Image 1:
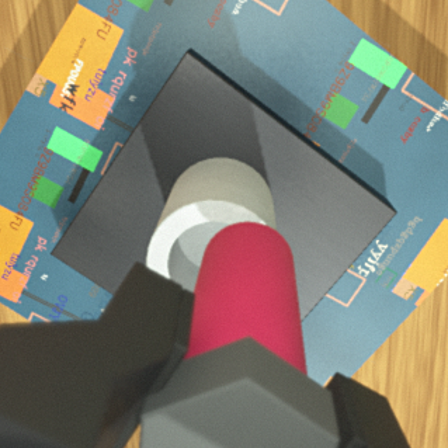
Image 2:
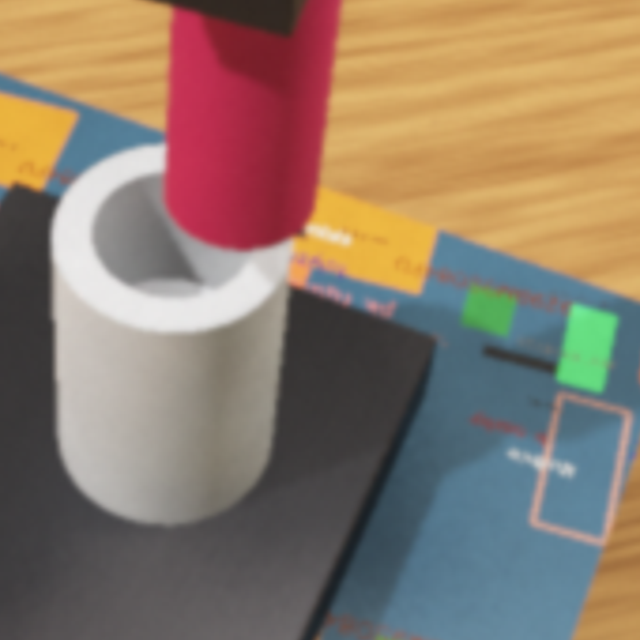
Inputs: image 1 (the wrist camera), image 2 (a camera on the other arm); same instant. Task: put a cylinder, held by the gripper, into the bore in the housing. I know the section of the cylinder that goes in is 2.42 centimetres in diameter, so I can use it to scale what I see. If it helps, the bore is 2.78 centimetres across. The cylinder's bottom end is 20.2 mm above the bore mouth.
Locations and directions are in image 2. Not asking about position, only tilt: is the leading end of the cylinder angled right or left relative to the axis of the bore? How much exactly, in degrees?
0°

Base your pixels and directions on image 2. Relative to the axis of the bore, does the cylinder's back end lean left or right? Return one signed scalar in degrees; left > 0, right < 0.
0

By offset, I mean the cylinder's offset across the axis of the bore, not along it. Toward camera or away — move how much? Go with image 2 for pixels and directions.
7.6 mm away from the camera.

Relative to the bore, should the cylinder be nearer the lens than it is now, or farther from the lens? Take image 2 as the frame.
Farther

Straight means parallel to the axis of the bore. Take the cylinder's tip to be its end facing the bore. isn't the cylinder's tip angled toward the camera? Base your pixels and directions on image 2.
yes

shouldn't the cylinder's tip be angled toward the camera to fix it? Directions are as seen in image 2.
no

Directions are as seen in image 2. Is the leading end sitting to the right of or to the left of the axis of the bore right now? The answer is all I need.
Right

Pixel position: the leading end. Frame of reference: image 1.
(247, 265)

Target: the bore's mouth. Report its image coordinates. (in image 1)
(213, 265)

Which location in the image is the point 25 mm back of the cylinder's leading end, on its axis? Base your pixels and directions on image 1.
(245, 303)

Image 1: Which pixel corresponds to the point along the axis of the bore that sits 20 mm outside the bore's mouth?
(210, 293)

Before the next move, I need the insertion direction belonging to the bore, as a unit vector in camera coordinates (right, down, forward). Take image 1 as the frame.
[0.02, -0.38, 0.93]

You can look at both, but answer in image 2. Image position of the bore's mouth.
(173, 233)

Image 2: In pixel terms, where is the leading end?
(240, 192)

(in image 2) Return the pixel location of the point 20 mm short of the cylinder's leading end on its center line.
(247, 102)

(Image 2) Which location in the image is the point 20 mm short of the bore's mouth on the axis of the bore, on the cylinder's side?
(176, 153)

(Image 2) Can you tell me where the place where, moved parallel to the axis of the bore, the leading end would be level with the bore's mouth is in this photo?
(234, 272)

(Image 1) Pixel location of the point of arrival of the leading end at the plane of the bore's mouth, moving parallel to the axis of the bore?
(247, 240)

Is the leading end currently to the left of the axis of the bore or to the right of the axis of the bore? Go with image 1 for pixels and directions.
Right

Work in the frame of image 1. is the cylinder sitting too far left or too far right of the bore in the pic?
too far right
